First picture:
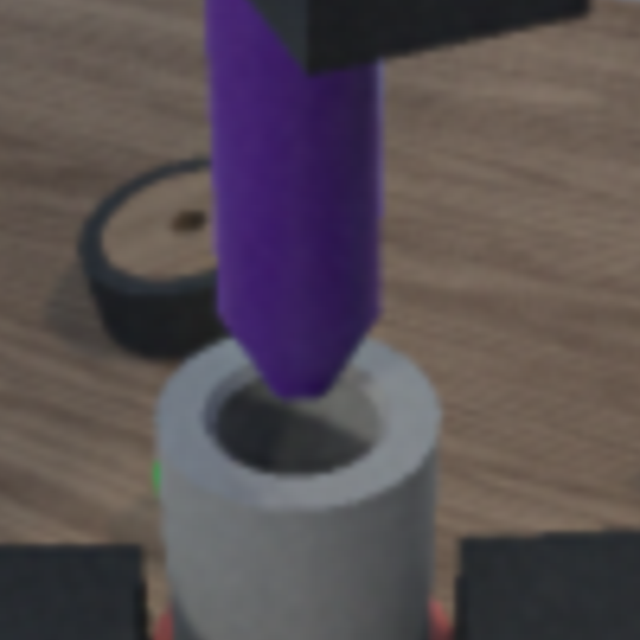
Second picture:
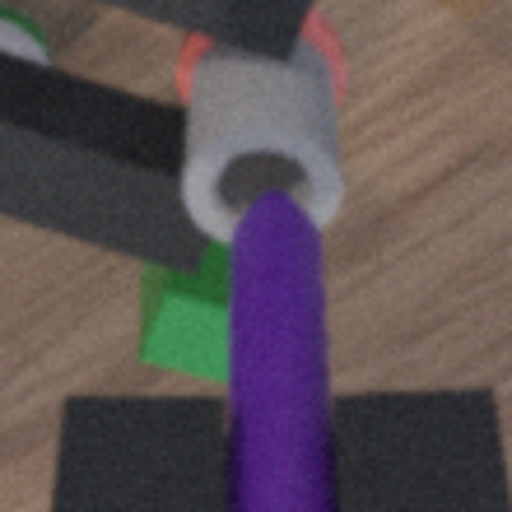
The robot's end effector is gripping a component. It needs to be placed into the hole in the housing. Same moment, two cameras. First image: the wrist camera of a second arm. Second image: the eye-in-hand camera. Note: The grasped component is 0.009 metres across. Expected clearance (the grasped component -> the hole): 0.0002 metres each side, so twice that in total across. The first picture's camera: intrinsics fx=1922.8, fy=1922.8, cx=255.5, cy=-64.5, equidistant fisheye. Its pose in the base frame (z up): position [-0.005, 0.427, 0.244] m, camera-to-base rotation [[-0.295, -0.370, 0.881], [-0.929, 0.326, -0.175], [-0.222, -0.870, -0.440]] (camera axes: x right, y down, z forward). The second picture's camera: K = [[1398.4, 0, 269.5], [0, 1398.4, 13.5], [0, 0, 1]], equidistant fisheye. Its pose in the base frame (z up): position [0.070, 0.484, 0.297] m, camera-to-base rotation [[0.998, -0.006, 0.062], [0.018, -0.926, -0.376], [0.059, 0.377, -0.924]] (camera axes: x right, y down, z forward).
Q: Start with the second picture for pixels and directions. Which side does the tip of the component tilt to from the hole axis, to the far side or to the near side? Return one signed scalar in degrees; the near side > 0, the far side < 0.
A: 0
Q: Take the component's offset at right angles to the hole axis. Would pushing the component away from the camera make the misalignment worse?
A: Yes
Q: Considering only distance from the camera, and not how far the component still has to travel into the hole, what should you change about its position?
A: Move it closer to the camera
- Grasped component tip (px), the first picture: (301, 379)
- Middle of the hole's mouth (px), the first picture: (297, 413)
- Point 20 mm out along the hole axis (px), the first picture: (290, 111)
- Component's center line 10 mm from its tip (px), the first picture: (298, 235)
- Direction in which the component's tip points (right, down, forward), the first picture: [0.03, 0.90, 0.44]
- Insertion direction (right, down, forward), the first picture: [0.03, 0.90, 0.44]
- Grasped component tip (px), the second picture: (275, 205)
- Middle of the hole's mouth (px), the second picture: (262, 191)
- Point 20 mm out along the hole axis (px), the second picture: (264, 333)
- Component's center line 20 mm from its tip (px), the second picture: (278, 349)
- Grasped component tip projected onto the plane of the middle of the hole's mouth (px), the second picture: (275, 196)
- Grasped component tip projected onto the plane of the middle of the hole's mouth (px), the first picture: (301, 397)
